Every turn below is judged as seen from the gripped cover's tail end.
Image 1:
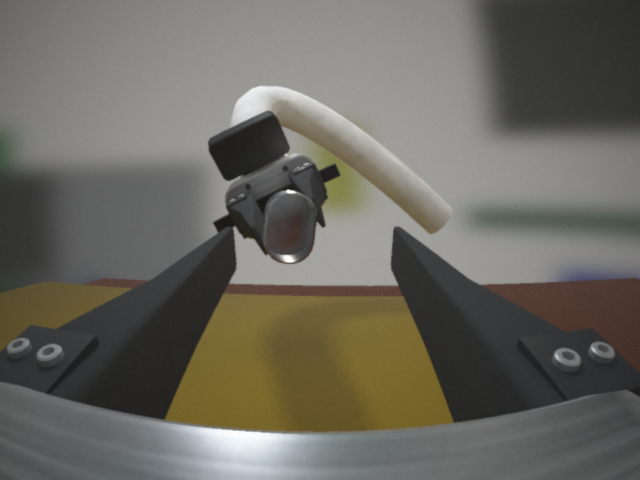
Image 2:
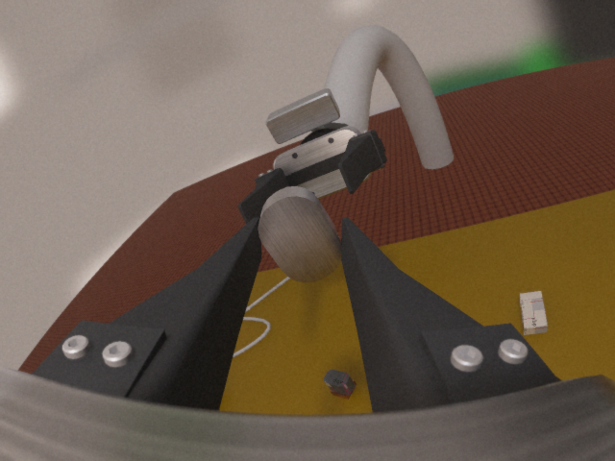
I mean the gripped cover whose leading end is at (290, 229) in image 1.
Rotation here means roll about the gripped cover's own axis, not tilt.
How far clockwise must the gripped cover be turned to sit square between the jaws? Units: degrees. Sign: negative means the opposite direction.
31.6
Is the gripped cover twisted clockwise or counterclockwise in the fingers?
Counterclockwise
